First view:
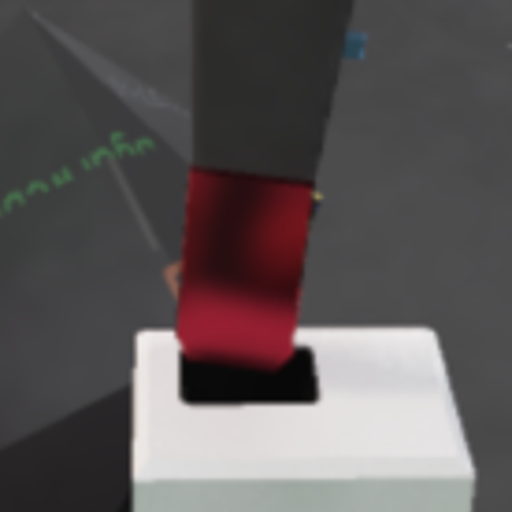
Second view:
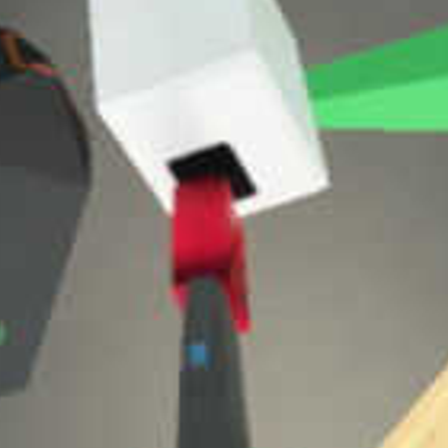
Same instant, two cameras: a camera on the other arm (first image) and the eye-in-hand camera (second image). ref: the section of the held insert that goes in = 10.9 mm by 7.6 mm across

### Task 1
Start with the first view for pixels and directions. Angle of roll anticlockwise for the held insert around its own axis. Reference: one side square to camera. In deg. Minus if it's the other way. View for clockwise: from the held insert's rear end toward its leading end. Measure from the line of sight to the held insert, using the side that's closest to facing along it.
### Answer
-2.8
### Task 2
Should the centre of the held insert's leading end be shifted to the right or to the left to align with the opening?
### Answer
Right
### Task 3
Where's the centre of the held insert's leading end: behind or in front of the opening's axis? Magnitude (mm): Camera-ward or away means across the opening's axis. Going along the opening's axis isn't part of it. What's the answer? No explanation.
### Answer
1.4 mm behind
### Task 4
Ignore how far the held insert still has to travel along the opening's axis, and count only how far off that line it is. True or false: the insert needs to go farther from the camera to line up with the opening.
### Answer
False
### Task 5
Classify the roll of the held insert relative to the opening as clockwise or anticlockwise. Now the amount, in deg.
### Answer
8.7 degrees clockwise
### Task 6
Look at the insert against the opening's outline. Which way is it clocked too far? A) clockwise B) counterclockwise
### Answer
A
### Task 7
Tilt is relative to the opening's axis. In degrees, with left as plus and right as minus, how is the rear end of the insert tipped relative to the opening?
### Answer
-4.4°
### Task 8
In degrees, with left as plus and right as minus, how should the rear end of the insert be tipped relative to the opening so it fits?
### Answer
+4.4°
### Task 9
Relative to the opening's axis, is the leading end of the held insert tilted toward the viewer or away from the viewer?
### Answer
Toward
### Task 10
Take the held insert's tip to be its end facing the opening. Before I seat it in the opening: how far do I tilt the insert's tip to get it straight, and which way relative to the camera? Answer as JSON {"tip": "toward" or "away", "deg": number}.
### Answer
{"tip": "away", "deg": 3.6}
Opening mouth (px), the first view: (248, 374)
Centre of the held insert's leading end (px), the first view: (235, 349)
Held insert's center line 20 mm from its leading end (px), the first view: (256, 157)
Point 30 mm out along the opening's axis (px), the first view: (254, 85)
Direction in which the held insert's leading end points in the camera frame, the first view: [-0.08, 0.91, 0.40]
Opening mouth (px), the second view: (212, 178)
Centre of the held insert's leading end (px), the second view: (207, 196)
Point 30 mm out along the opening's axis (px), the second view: (240, 365)
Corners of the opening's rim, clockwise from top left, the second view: (165, 162), (226, 140), (258, 194), (199, 214)
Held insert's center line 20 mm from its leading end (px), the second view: (211, 312)
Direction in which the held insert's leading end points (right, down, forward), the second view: [0.02, -0.65, 0.76]
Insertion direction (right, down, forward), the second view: [-0.07, -0.68, 0.73]
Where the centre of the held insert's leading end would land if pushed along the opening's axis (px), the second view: (205, 186)
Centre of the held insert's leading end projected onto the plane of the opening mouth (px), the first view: (234, 365)
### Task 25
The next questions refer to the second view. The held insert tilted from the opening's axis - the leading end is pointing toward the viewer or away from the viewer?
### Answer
Away
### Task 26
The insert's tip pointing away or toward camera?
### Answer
away
